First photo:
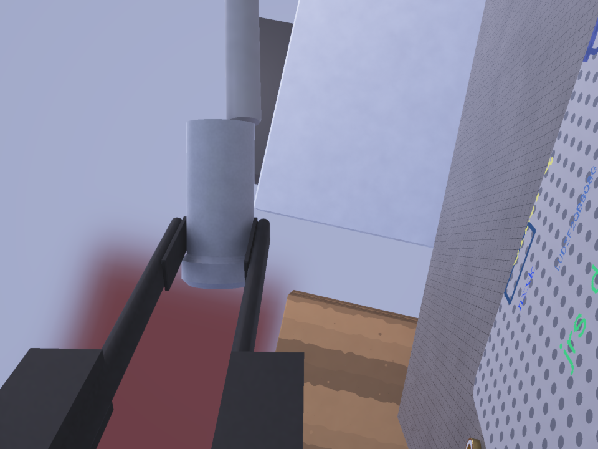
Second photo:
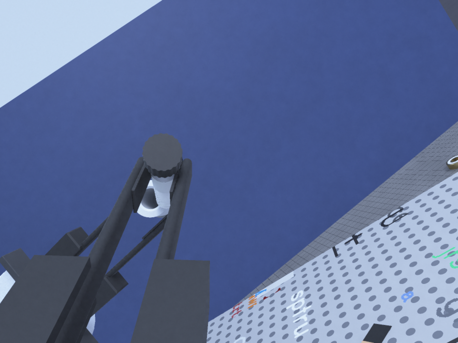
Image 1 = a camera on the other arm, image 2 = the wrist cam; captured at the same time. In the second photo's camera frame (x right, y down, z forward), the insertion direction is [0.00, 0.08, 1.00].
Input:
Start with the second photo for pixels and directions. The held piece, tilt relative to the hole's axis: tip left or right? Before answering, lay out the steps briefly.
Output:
Tip at [166, 199]
50 mm back along its center line: [164, 176]
If it were straight, that would be at [148, 197]
The difference has a component of 15.5 px right
At about 2.38 px/mm, that's 15.5 / 2.38 = 6.5 mm
Its tail end leans asin(6.5 / 50) = 7° that way, so its tip points left
Final answer: left
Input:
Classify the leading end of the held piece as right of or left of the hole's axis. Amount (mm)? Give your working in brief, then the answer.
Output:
Tip at [166, 199], hole at [150, 198]
Gap along the axis ≈ 1.2 mm
Pushed straight in, it lands at [166, 199]
Its miss has a component of 16.7 px right
Scale that way ≈ 1.85 px/mm
Offset = 16.7 / 1.85 = 9.0 mm
Final answer: right, 9.0 mm
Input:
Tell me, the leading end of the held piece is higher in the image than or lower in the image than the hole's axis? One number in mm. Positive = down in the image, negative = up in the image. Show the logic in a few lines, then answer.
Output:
Tip at [166, 199], hole at [150, 198]
Gap along the axis ≈ 1.2 mm
Pushed straight in, it lands at [166, 199]
Its miss has a component of 0.5 px down in the image
Scale that way ≈ 1.85 px/mm
Offset = 0.5 / 1.85 = 0.3 mm
Final answer: 0.3
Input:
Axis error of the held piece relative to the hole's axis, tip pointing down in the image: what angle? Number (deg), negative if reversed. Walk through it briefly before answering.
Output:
Tip at [166, 199]
50 mm back along its center line: [164, 176]
If it were straight, that would be at [148, 197]
The difference has a component of 20.9 px up in the image
At about 2.38 px/mm, that's 20.9 / 2.38 = 8.8 mm
Its tail end leans asin(8.8 / 50) = 10° that way, so its tip points down in the image
Final answer: 10
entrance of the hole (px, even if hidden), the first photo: [220, 123]
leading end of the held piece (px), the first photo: [243, 122]
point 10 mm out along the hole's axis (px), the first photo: [220, 89]
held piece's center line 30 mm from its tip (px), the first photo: [242, 32]
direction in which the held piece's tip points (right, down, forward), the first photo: [0.03, 0.99, -0.15]
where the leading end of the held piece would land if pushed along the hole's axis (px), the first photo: [243, 126]
